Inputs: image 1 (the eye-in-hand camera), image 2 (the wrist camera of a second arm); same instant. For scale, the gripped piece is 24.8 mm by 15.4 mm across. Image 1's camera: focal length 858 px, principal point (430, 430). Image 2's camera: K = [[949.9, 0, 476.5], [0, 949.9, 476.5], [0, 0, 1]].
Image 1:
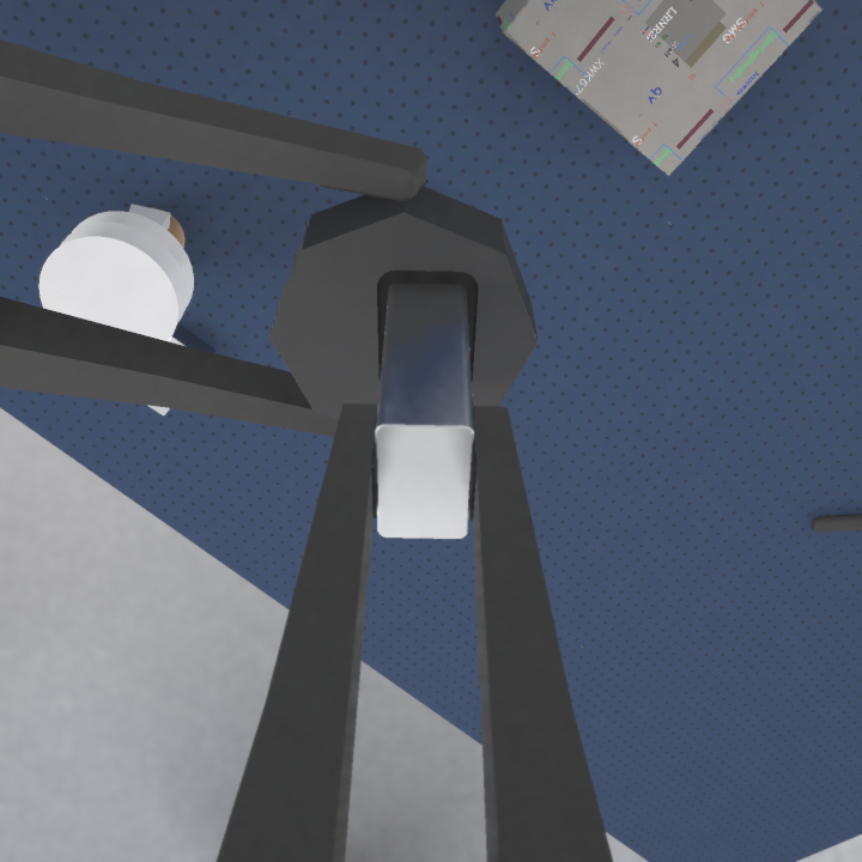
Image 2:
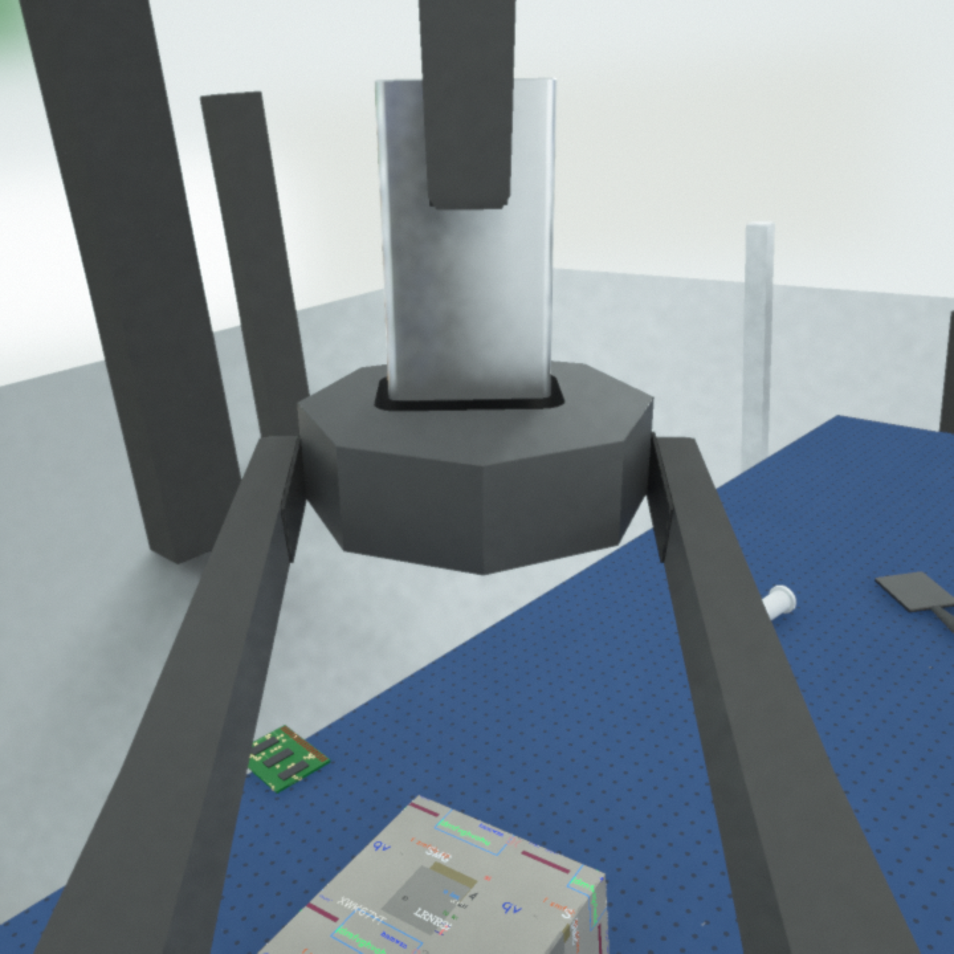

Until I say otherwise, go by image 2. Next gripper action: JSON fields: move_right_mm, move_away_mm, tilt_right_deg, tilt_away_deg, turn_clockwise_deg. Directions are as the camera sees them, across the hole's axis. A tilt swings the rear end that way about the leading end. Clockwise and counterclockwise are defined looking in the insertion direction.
{"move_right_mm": 0.0, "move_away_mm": 0.0, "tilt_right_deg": 0, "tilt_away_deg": 0, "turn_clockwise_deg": 0}

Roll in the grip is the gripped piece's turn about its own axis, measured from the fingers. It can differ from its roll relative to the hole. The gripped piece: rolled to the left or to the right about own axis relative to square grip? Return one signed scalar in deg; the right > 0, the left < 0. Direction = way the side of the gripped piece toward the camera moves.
0
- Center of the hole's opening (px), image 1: (426, 335)
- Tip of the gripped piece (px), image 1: (426, 337)
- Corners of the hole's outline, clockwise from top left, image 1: (376, 269), (479, 272), (471, 394), (379, 392)
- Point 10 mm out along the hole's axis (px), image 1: (426, 362)
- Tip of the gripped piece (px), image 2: (468, 386)
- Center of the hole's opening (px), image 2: (468, 390)
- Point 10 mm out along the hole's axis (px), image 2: (468, 329)
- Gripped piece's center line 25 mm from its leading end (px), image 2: (466, 225)
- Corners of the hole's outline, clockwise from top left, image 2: (380, 374), (554, 371), (568, 408), (372, 412)
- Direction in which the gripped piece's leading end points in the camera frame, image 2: [0.01, 0.92, 0.38]
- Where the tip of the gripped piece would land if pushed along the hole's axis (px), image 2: (468, 390)
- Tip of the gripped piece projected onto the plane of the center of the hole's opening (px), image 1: (426, 335)
